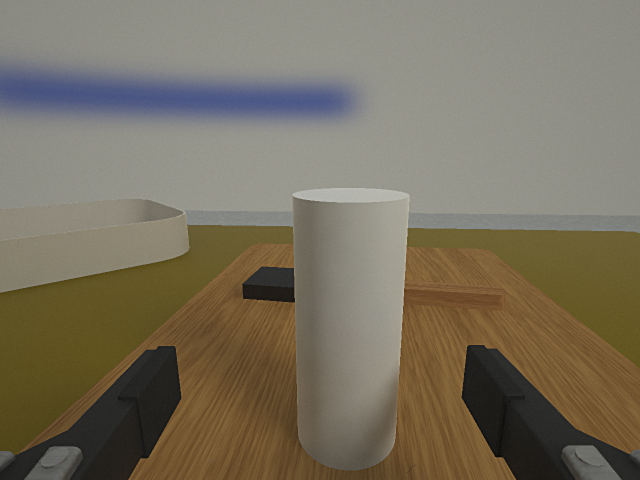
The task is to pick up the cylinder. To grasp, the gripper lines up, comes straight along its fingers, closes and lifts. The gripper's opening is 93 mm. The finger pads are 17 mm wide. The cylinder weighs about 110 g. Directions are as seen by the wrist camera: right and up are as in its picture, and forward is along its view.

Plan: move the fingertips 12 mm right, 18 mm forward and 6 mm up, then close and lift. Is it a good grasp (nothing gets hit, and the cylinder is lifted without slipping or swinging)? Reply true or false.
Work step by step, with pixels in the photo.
Open fingertips: (230, 338) and (477, 337)
Their height above the table: 42 mm
Way in: clear.
The fingers overlap it by 18 mm from their tips.
Width at the pads: 39 mm
Once gripped, the pads press on it about 5° from head-on.
Weight: about 110 g
Center of mass: (348, 321)
The pads can hold that.
Answer: true
